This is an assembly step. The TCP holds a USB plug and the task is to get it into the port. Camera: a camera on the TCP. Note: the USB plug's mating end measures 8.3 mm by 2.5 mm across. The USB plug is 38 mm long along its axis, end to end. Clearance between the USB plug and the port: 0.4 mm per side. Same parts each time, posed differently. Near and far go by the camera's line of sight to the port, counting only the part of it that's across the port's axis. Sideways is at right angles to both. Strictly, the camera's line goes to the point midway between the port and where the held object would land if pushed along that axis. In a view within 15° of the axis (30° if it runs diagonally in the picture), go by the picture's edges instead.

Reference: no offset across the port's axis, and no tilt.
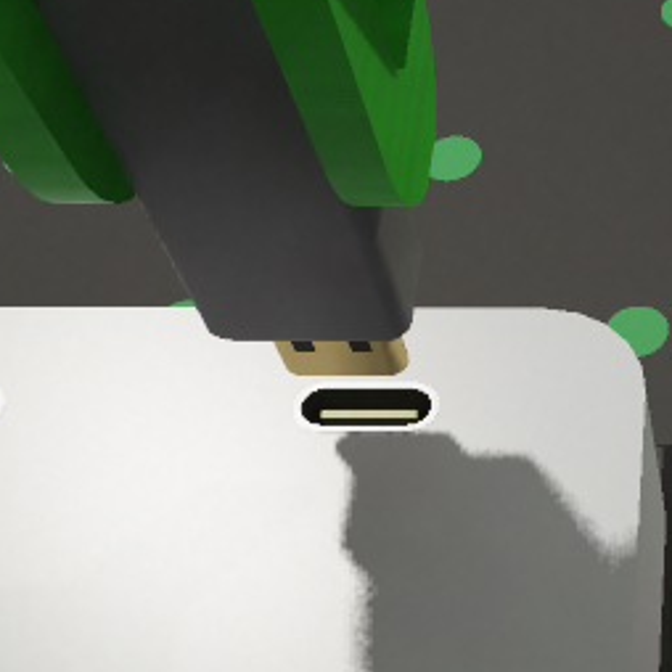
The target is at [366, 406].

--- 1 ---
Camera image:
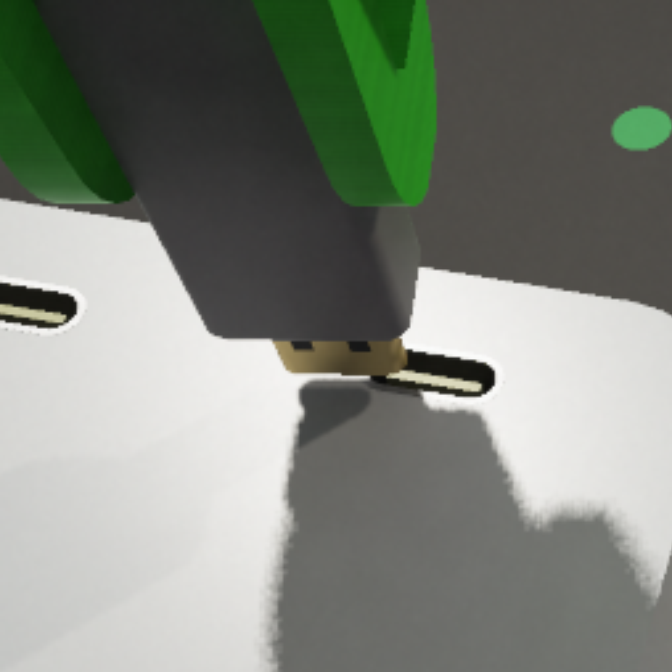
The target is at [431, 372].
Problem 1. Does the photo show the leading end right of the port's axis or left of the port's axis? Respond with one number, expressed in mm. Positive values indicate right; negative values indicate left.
-5.0

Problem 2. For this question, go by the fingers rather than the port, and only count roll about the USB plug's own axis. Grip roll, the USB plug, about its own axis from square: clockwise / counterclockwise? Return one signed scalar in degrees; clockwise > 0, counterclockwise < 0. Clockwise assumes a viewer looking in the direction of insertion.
0.0

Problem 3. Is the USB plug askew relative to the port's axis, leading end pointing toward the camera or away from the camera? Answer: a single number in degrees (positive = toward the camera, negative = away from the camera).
-0.2

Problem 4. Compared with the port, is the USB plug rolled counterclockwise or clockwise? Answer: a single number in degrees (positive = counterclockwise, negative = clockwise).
+11.4

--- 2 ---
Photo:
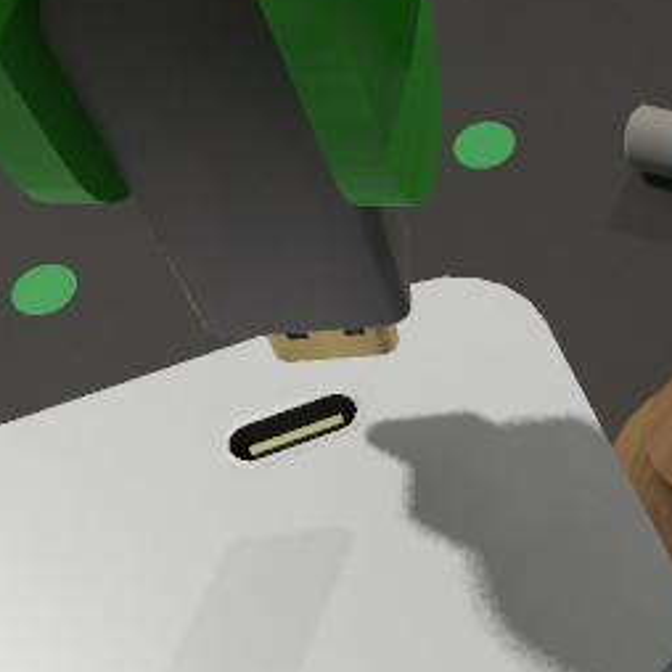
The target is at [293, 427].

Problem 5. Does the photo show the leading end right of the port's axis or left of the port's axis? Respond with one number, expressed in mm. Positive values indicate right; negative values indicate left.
+5.0

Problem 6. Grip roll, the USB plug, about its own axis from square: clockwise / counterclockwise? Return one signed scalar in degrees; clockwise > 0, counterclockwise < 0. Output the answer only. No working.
-6.9

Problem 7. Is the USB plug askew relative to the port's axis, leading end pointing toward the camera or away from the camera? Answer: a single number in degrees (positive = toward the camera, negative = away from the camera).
-5.0

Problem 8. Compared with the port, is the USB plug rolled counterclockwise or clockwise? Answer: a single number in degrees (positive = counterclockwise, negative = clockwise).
-18.9

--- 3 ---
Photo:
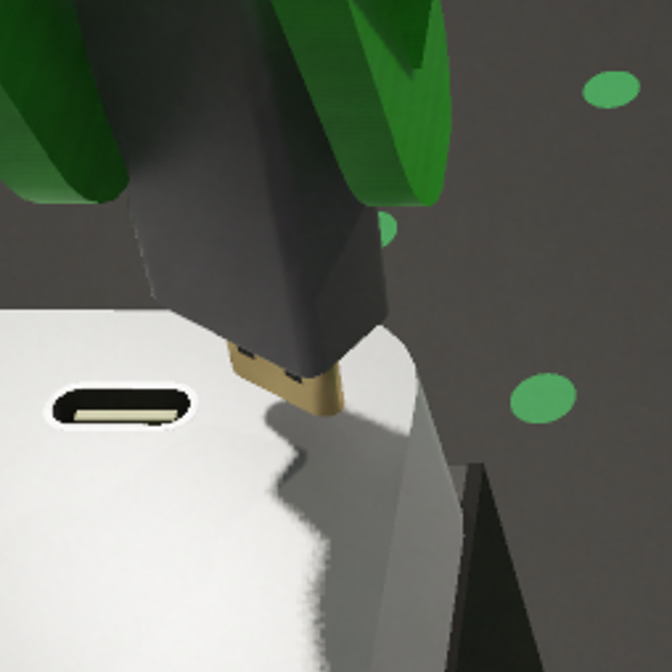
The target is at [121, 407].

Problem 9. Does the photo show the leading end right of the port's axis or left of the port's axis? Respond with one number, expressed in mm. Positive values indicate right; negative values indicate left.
+10.1

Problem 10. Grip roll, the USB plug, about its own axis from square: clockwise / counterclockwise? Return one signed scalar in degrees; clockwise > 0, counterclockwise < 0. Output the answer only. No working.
+28.2

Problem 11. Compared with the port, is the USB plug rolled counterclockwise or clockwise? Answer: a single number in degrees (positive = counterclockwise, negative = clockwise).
-28.4

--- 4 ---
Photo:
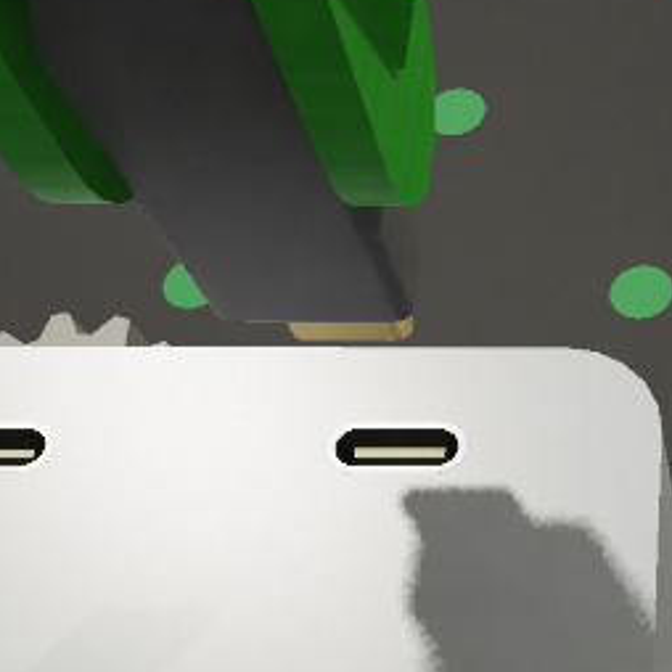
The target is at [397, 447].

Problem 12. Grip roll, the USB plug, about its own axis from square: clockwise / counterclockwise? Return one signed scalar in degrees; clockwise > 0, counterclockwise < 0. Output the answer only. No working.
0.0

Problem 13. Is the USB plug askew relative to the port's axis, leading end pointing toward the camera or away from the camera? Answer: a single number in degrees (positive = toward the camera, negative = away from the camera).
-5.3

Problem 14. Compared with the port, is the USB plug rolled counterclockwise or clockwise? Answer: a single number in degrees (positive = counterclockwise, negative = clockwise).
0.0

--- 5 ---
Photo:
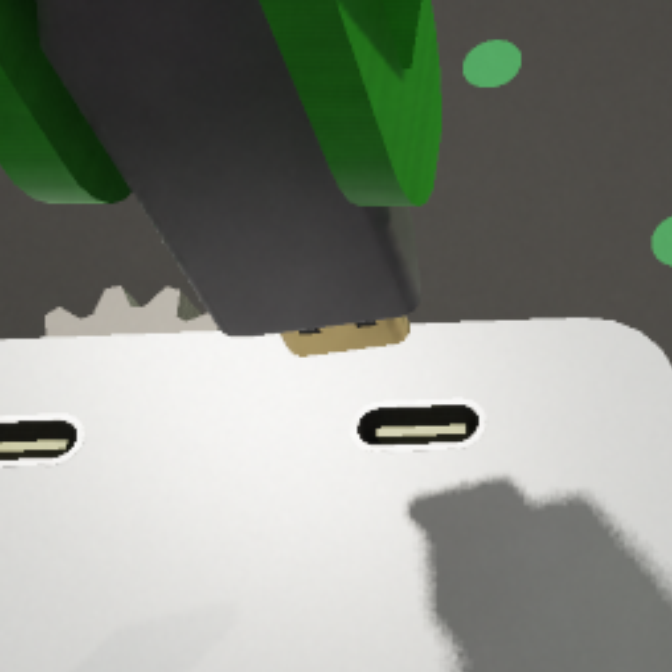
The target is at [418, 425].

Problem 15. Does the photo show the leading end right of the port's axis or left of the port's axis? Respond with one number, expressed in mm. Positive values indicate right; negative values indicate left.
-1.0

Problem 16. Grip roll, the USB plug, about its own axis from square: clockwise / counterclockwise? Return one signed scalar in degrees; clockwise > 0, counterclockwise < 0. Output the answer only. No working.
-9.6

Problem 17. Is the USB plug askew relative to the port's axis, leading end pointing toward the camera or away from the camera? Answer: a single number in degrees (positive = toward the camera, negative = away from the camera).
-2.4

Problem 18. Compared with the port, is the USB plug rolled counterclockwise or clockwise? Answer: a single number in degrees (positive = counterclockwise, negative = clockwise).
+9.0

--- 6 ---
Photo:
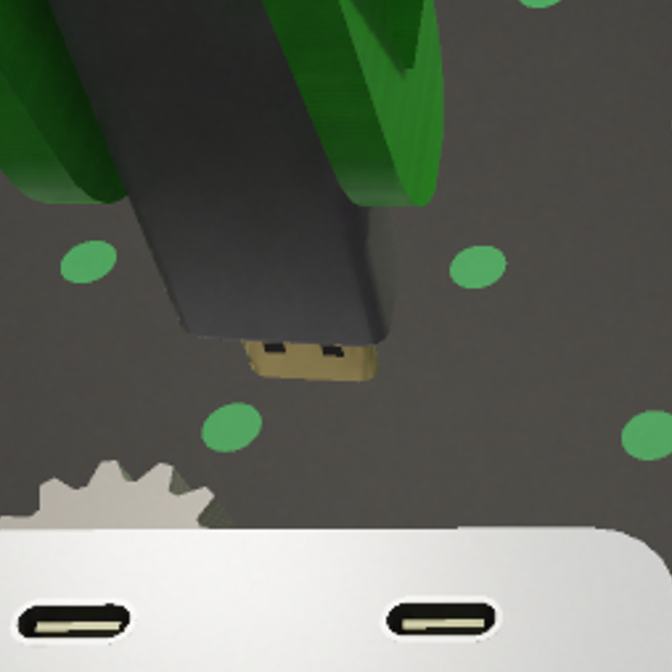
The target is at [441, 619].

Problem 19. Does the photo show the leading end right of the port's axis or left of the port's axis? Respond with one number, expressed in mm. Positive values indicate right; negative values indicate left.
-0.9

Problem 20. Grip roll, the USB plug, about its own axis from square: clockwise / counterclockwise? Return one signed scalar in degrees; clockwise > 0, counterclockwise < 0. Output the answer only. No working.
0.0

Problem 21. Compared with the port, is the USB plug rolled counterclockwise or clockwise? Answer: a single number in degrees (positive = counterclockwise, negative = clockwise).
0.0

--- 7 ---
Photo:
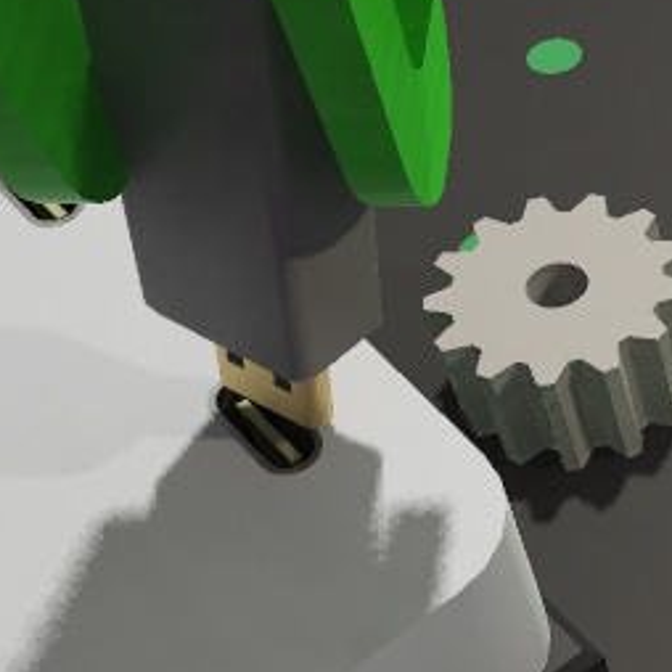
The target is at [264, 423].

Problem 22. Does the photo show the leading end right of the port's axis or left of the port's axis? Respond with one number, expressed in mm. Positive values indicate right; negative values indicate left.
+1.4

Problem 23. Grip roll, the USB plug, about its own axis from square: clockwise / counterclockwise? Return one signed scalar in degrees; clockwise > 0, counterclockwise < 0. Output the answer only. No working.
+28.3

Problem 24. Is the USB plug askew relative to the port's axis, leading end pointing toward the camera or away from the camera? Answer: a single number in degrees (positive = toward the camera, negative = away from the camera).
+3.5

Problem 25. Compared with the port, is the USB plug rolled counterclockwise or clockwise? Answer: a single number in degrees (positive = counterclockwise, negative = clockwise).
+18.6
